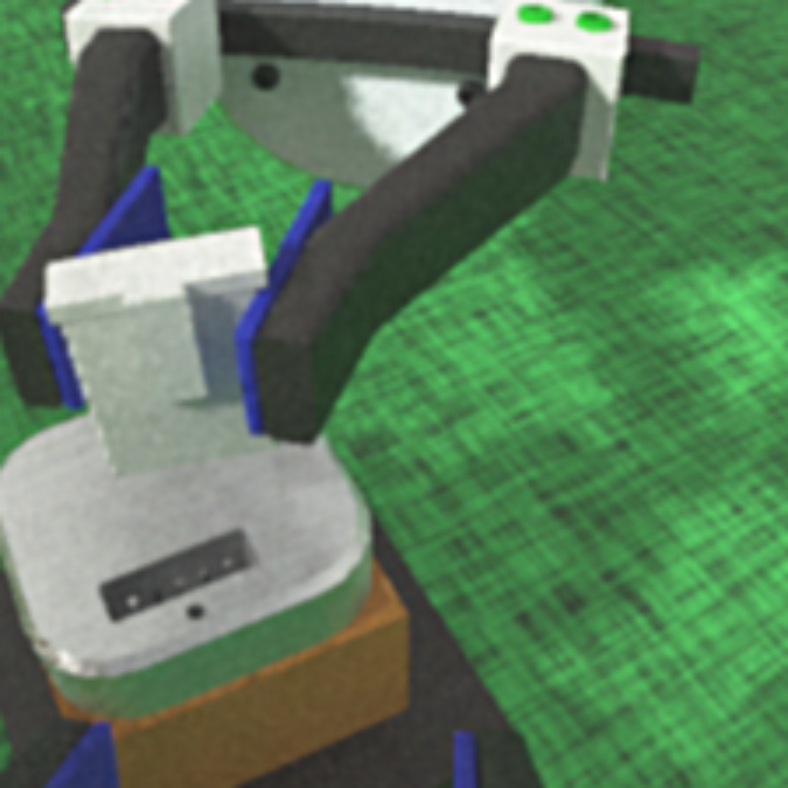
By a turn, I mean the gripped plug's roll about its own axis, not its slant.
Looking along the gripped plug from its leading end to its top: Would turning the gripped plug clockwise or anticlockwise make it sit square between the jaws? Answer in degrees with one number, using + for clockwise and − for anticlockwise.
-24
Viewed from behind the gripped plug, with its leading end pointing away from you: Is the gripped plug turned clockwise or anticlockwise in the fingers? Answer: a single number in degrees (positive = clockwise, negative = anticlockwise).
-24
